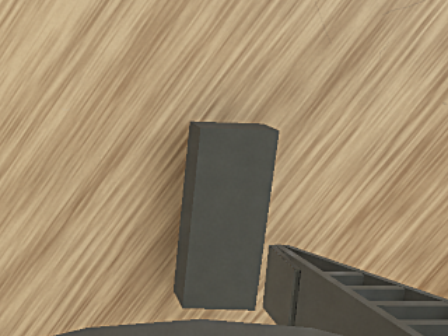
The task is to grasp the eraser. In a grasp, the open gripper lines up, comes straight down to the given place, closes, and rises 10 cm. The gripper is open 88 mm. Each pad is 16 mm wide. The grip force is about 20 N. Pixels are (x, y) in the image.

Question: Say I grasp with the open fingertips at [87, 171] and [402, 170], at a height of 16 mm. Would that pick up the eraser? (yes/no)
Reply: no
